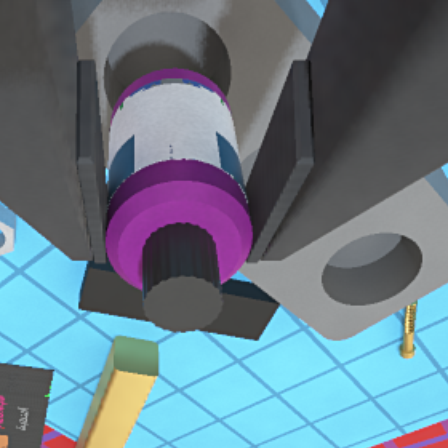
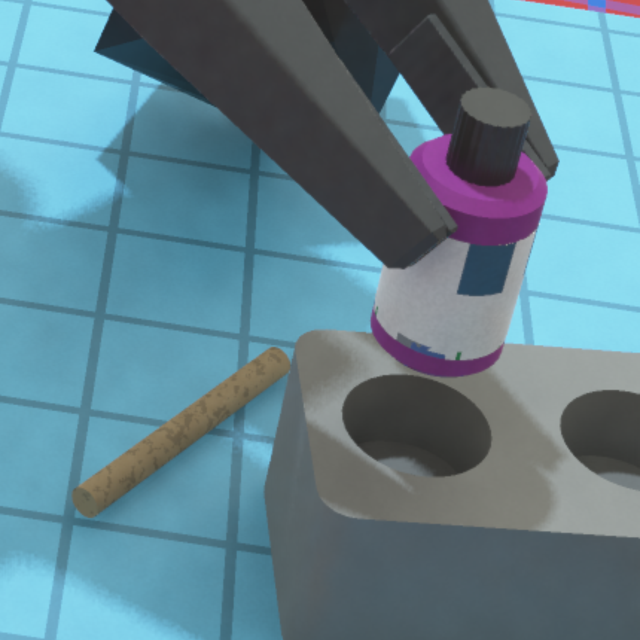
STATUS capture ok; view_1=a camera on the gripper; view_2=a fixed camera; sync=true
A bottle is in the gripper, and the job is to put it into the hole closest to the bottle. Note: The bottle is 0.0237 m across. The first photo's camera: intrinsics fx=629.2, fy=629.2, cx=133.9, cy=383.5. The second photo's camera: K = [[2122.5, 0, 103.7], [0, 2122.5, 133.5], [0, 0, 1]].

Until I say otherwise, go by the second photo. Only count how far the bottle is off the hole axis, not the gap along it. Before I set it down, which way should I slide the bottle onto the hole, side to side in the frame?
Right
